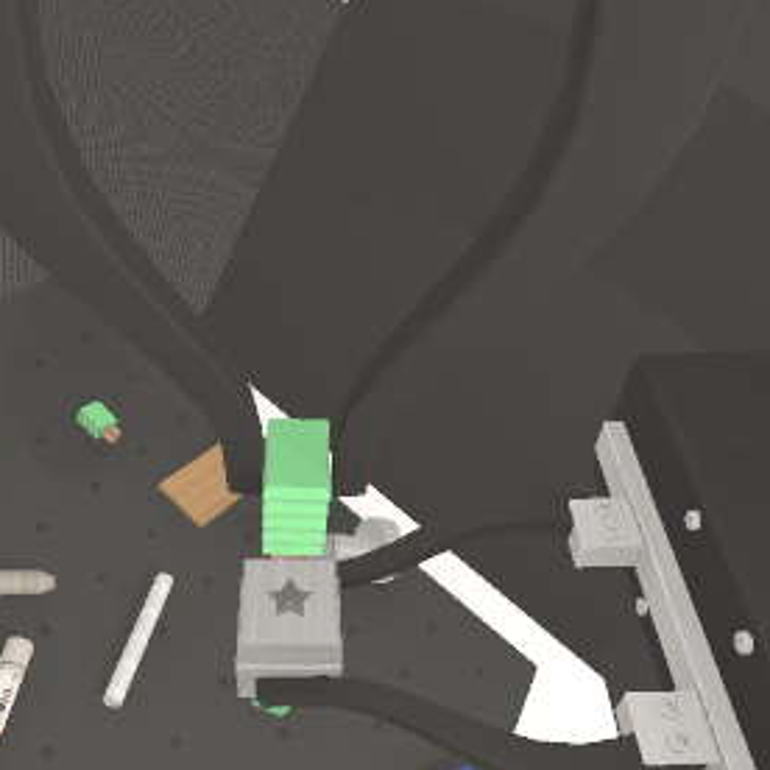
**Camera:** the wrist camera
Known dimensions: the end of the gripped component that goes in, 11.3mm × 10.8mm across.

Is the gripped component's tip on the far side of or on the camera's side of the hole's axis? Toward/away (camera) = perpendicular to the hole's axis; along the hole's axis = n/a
Camera's side
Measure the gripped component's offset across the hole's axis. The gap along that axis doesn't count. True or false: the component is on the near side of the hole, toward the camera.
True
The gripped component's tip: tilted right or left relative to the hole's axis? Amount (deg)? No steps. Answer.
2 deg left
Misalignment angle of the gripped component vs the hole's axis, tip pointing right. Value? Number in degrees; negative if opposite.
-2
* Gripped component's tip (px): (291, 542)
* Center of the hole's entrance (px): (289, 598)
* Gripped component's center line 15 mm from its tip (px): (294, 500)
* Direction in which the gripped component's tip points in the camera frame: [-0.05, 0.59, 0.81]
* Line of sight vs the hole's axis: 31 deg
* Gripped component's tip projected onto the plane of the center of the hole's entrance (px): (291, 615)
